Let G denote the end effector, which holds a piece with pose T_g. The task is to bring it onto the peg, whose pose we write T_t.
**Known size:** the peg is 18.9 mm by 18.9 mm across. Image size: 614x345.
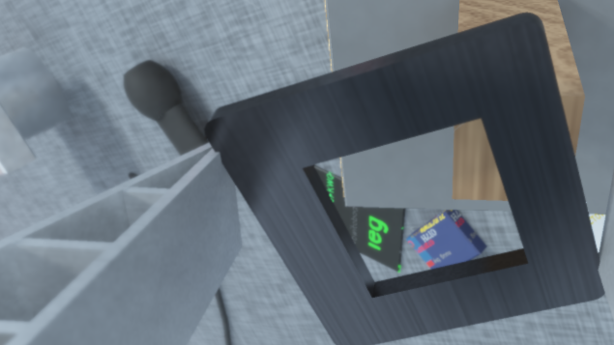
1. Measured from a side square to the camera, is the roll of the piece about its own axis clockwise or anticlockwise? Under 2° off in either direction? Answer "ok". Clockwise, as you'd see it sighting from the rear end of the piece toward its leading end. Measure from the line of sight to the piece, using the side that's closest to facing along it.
anticlockwise
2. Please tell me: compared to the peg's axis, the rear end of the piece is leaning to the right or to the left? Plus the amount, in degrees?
0°
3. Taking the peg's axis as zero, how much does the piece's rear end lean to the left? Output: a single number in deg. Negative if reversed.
0
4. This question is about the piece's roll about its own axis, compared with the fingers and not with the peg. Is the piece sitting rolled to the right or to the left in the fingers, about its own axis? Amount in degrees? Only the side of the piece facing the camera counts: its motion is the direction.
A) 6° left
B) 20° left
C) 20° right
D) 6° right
B
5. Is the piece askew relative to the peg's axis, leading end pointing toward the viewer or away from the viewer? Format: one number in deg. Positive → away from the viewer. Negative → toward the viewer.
0
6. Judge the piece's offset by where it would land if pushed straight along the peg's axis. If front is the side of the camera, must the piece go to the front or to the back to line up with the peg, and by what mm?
To the front, 7 mm.
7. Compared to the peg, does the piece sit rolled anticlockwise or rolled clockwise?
anticlockwise
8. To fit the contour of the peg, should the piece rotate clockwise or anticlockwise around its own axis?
clockwise
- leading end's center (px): [422, 202]
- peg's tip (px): [514, 150]
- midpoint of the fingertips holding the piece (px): [420, 205]
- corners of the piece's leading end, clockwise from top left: [206, 110], [539, 6], [605, 280], [342, 335]
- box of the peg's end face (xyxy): [452, 92, 585, 202]
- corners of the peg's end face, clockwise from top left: [454, 92], [585, 96], [568, 202], [452, 199]
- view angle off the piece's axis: 35°
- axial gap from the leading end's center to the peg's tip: 4 mm
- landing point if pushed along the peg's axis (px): [423, 187]
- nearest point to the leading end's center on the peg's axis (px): [515, 165]
